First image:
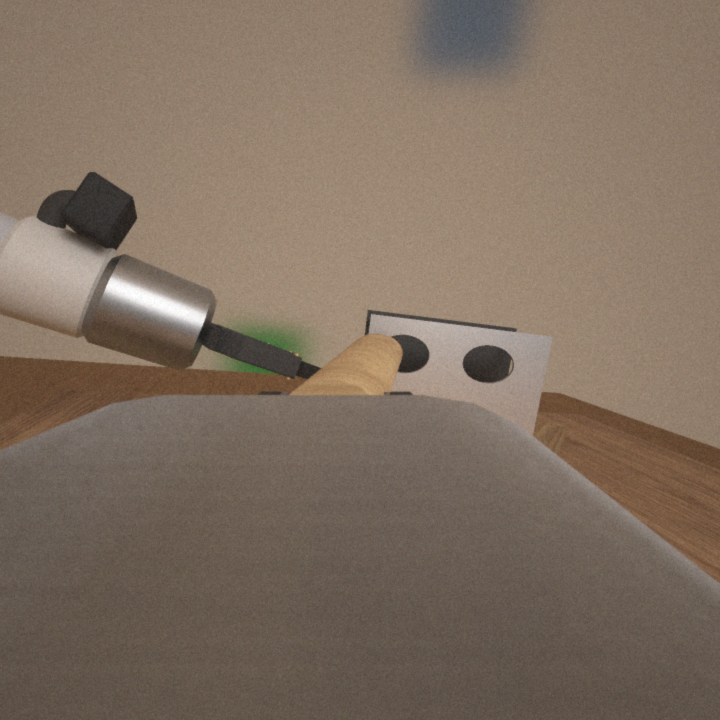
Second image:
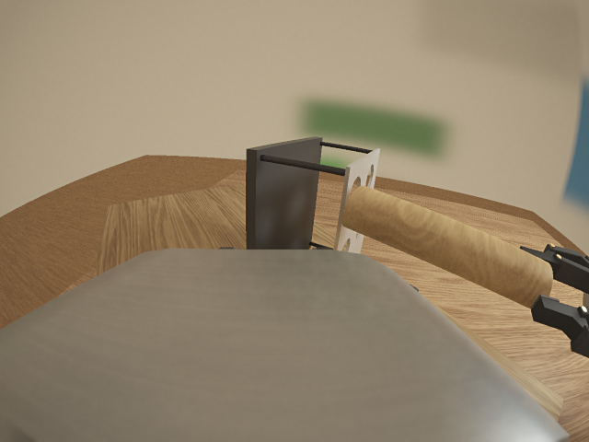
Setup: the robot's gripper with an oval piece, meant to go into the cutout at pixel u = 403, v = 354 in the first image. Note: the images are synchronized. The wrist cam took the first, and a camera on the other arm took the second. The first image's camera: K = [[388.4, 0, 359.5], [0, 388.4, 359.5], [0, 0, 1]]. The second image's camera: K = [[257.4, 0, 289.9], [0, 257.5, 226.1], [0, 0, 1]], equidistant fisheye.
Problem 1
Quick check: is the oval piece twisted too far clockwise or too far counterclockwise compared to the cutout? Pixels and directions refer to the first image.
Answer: counterclockwise
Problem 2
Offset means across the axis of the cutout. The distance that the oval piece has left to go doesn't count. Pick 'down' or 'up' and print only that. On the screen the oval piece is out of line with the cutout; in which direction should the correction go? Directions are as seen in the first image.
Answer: down
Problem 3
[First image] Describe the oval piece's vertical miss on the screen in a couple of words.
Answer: Too far up
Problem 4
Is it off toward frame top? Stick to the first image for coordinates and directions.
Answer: Yes
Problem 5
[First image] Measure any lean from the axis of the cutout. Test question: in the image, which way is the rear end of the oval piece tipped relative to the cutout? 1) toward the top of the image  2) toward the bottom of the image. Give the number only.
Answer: 2
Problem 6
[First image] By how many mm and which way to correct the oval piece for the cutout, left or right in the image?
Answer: 21 mm right
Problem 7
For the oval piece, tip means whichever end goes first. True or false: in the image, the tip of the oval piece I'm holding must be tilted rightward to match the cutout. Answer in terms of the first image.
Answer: False
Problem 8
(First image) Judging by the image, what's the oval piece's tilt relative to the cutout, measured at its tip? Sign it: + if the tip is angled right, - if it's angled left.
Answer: 9°
